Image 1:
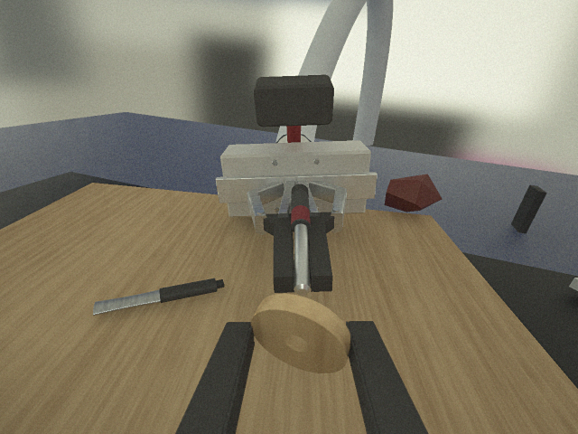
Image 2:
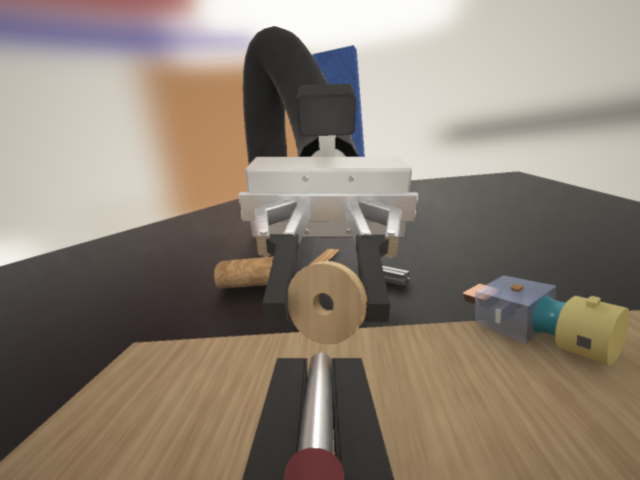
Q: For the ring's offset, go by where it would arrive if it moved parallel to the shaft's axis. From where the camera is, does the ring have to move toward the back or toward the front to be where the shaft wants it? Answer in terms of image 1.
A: back

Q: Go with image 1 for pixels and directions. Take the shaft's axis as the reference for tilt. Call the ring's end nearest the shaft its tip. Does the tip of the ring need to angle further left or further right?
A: Further left
